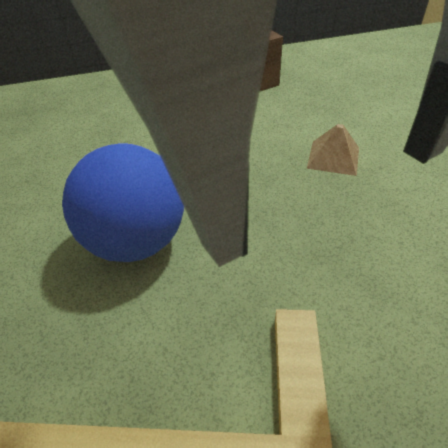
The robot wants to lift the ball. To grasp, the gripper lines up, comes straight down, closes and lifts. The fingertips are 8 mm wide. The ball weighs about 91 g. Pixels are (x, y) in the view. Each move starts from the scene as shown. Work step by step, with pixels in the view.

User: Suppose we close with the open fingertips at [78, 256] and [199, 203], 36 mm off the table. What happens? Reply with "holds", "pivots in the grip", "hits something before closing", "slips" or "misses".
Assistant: Way in: clear.
The fingers overlap it by 22 mm from their tips.
They meet a corner or a slope.
That's too steep for friction to hold.
Answer: slips

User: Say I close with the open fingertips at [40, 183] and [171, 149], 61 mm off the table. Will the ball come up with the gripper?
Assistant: Way in: clear.
The fingers overlap it by 6 mm from their tips.
They meet a corner or a slope.
That's too steep for friction to hold.
Answer: No.
